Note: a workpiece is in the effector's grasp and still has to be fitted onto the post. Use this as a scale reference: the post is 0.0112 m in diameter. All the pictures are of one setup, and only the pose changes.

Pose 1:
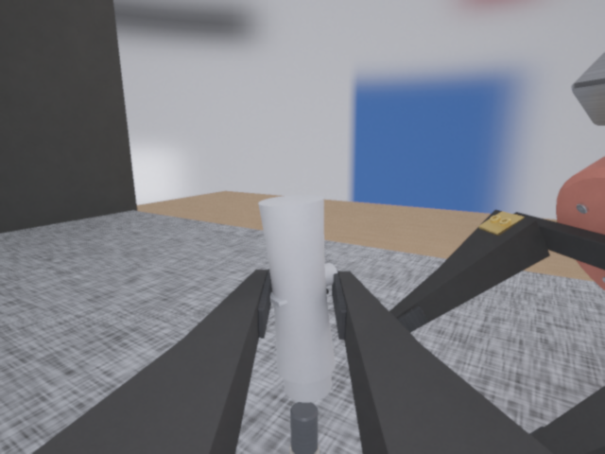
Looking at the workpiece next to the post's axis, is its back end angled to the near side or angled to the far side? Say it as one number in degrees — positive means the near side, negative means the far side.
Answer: 0
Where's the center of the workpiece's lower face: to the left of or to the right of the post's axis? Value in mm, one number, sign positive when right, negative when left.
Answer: 1.6
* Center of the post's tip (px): (304, 409)
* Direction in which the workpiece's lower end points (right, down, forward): [0.08, 0.97, 0.23]

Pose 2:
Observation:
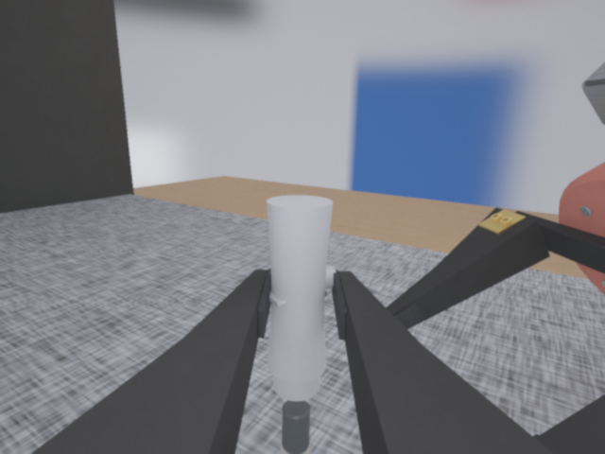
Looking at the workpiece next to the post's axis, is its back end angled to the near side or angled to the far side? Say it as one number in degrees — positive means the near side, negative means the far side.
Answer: 0
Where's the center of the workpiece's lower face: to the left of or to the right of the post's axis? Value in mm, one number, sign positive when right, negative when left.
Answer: 0.0
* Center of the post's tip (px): (296, 406)
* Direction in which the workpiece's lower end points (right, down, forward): [-0.02, 0.96, 0.26]

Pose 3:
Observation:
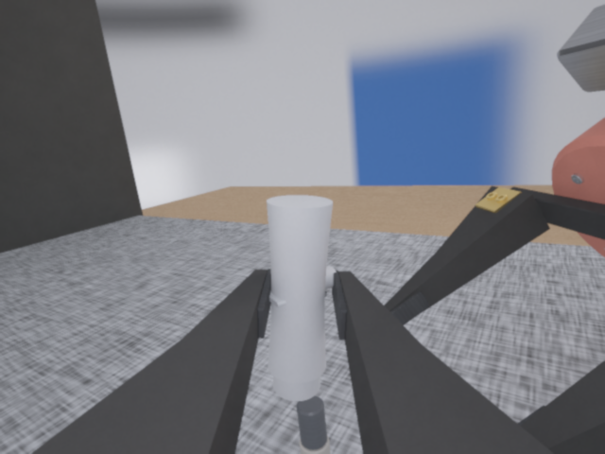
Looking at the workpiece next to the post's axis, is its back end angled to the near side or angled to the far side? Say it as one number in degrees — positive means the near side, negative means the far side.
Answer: 1
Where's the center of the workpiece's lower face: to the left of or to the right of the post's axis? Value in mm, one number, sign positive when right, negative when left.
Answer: -4.4
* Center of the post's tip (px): (309, 403)
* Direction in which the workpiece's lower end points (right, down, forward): [-0.02, 0.96, 0.26]

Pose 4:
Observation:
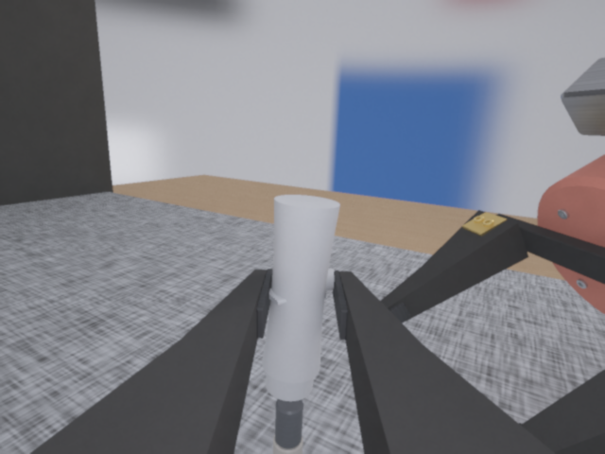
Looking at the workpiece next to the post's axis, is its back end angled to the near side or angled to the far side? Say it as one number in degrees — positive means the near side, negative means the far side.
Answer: 0
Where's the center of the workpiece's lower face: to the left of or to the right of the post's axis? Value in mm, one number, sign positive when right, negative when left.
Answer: -0.5
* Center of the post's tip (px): (289, 402)
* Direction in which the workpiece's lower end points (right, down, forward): [-0.09, 0.96, 0.26]

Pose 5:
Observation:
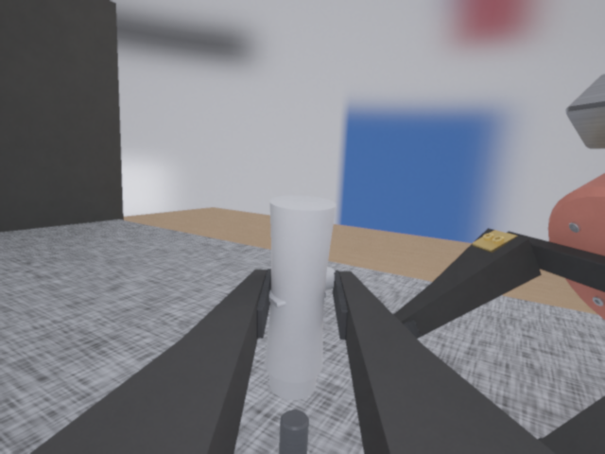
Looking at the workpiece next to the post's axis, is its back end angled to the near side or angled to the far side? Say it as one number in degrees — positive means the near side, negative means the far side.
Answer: 7
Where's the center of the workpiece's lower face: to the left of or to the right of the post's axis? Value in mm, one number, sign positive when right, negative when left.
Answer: -1.5
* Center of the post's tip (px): (294, 417)
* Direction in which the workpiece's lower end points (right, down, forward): [-0.06, 0.96, 0.29]

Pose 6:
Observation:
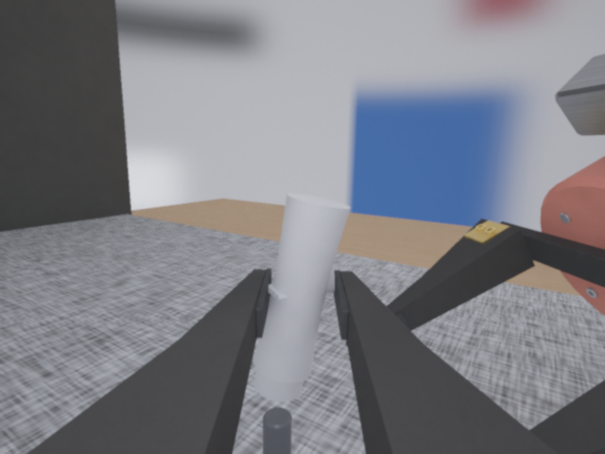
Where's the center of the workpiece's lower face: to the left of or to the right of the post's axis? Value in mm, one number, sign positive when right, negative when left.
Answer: 0.0
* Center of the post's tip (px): (277, 415)
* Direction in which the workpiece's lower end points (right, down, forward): [-0.21, 0.96, 0.20]

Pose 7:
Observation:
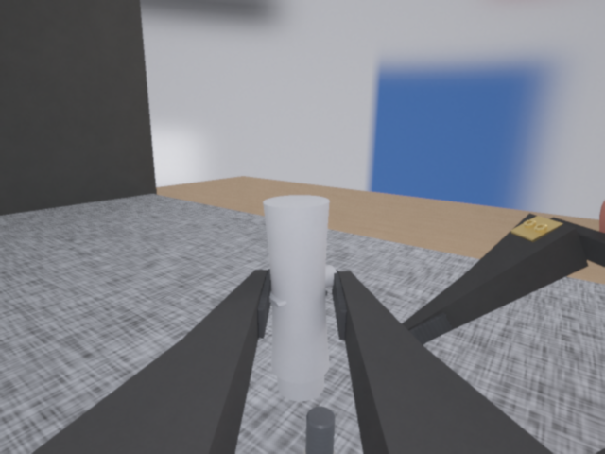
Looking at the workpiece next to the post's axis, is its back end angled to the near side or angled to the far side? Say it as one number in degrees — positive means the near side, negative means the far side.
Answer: 0
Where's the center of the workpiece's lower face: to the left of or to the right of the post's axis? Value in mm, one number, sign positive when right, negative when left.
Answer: -8.0
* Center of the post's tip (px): (320, 415)
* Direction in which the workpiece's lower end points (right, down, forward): [0.02, 0.97, 0.26]
